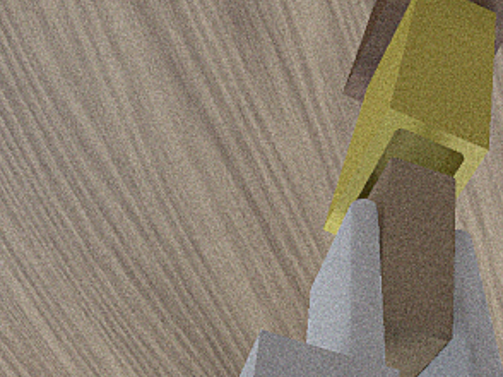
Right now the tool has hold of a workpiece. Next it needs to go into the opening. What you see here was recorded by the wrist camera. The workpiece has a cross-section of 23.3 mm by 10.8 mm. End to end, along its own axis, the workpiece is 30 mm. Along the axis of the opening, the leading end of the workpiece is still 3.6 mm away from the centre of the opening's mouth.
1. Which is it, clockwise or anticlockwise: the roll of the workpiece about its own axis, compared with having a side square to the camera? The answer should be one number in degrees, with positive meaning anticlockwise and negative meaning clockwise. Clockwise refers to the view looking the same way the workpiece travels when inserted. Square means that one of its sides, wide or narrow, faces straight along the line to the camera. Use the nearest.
-19

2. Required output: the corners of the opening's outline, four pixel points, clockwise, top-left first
x=397, y=125, x=467, y=155, x=403, y=251, x=341, y=226

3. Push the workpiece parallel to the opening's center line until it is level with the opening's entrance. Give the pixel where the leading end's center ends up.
x=398, y=197

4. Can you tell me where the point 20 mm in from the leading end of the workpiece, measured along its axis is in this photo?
x=385, y=312

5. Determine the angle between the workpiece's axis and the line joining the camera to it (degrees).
47 deg

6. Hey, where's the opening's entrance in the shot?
x=401, y=193

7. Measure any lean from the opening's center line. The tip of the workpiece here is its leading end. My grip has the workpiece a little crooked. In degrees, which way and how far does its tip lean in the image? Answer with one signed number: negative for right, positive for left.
5°

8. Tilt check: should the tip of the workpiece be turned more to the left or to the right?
right

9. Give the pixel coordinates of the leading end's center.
x=395, y=212

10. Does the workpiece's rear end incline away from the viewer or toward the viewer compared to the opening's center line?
away

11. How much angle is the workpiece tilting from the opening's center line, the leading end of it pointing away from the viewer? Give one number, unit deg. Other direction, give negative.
-4

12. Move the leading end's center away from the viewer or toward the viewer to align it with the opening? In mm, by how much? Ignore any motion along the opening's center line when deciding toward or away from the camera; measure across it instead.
toward, 1 mm

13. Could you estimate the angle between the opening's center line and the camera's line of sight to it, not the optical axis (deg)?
41 deg
